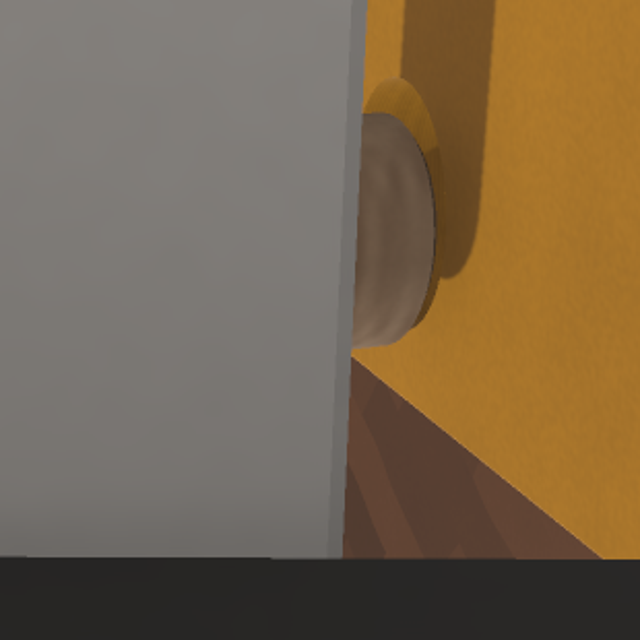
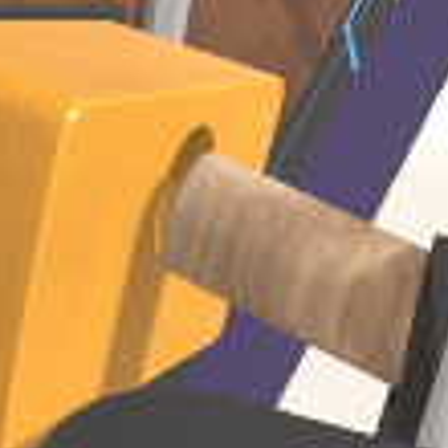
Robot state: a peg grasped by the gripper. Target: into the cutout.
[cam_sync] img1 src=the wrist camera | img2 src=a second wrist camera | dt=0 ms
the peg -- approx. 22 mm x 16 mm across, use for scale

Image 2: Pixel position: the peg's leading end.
(188, 210)
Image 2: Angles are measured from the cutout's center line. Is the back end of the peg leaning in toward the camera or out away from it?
toward
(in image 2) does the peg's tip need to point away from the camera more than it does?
no
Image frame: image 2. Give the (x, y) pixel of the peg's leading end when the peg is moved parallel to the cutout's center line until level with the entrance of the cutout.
(164, 200)
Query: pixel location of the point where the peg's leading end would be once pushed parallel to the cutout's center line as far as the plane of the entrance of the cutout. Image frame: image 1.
(436, 224)
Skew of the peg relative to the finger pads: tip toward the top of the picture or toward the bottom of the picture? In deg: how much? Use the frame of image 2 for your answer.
3 degrees up
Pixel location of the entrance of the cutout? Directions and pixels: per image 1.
(397, 203)
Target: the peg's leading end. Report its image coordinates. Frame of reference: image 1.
(391, 228)
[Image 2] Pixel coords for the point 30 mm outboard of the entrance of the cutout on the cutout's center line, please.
(340, 250)
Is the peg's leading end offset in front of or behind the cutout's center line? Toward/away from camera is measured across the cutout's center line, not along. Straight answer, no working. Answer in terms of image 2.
in front
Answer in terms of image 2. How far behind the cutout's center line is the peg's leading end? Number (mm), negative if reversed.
-7.3
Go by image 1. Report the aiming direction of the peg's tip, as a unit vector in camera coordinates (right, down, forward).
[0.91, -0.01, 0.42]
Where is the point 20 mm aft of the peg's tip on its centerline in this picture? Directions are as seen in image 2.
(286, 259)
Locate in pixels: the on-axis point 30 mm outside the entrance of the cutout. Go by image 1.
(108, 227)
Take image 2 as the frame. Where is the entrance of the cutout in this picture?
(184, 192)
